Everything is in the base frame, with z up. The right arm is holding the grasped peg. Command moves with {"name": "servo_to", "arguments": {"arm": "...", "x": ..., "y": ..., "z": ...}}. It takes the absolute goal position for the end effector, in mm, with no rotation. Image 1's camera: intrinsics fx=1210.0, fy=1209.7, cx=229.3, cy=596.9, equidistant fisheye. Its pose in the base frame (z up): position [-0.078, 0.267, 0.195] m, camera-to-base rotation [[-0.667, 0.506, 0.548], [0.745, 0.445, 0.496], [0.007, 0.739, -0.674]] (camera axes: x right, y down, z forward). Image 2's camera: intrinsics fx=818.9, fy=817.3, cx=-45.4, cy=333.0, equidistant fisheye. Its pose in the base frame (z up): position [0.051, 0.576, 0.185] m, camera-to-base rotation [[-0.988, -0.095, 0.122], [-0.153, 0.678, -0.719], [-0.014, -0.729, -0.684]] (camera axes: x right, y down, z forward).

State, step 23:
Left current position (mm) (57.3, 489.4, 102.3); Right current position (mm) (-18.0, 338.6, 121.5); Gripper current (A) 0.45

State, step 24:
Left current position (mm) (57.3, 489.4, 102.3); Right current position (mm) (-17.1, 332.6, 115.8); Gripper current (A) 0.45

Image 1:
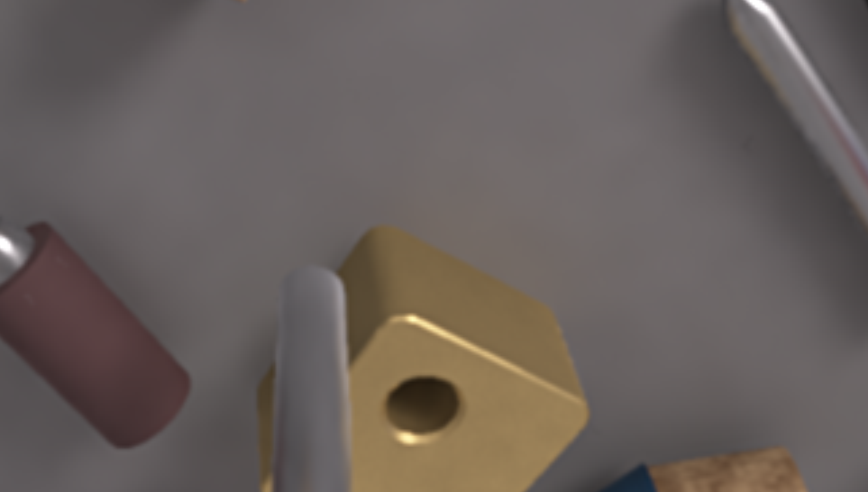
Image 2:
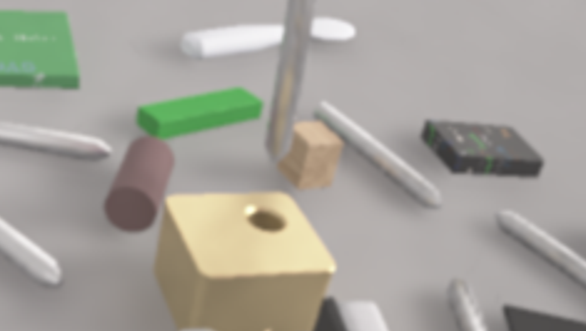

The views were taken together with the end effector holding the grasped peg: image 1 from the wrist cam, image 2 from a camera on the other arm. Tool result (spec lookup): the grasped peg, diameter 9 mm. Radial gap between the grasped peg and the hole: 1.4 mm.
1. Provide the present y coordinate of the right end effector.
332.6

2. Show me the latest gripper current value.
0.45 A

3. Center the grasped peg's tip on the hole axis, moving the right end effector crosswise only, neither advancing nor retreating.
{"name": "servo_to", "arguments": {"arm": "right", "x": -9.8, "y": 364.5, "z": 115.8}}

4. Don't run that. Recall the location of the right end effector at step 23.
(-18.0, 338.6, 121.5)

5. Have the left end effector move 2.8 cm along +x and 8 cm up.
{"name": "servo_to", "arguments": {"arm": "left", "x": 85.3, "y": 489.4, "z": 182.3}}
